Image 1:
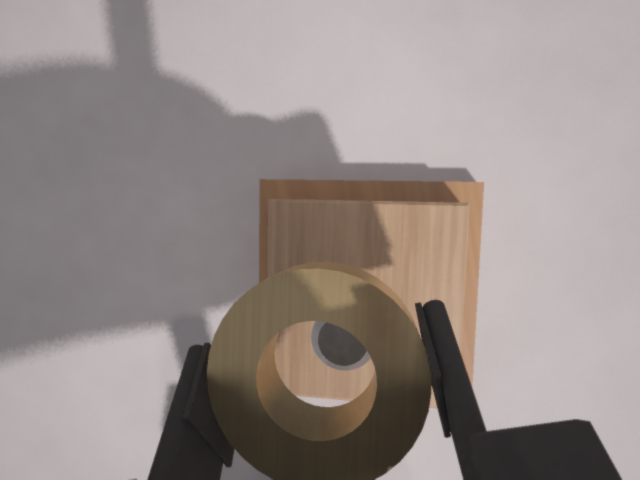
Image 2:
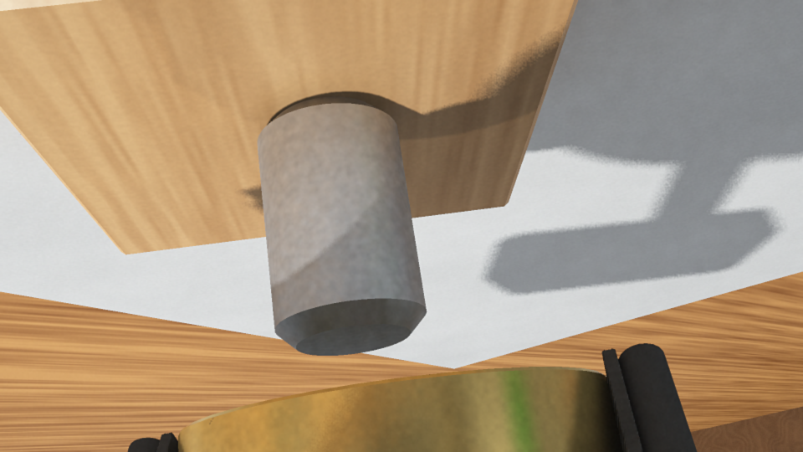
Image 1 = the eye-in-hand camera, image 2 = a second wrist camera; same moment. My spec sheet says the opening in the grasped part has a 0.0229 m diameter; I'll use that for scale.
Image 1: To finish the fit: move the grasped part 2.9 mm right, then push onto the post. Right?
No. Tilt the grasped part's tail end 3° to the far side, pivoting on its leading end. Then make that move, and push it straight on.
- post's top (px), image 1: (342, 341)
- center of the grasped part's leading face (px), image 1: (324, 356)
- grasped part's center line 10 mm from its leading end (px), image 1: (318, 372)
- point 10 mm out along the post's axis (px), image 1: (338, 356)
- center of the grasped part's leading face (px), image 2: (395, 410)
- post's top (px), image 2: (353, 340)
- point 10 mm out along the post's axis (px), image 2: (366, 437)
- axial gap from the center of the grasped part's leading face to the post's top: 7.9 mm
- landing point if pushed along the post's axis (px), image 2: (384, 333)
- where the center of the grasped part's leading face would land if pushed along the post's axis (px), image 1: (329, 344)

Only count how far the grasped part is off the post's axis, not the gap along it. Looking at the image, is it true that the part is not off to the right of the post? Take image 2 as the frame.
No

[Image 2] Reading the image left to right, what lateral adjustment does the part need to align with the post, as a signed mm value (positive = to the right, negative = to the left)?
-3.3 mm
